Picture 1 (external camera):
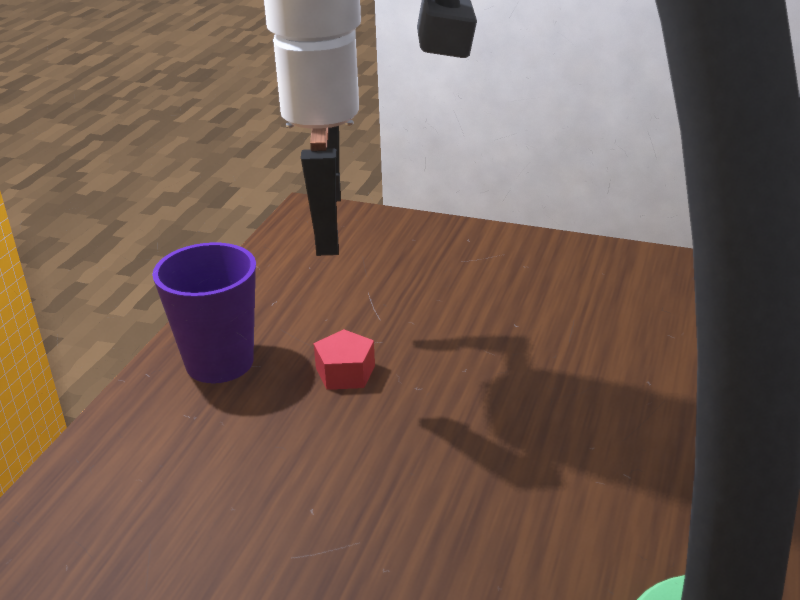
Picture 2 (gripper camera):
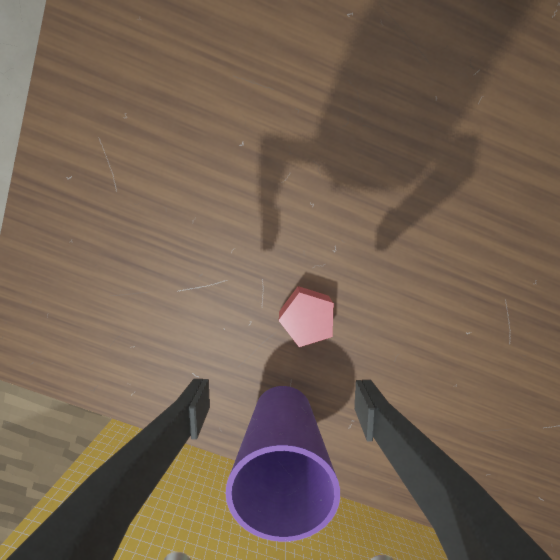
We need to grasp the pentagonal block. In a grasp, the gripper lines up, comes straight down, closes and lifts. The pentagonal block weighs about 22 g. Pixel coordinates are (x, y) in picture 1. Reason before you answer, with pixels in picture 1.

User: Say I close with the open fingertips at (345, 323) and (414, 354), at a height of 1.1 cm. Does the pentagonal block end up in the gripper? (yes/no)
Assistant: Way in: clear.
Between the pads: nothing. They close 0.9 cm to the side of it.
Answer: no
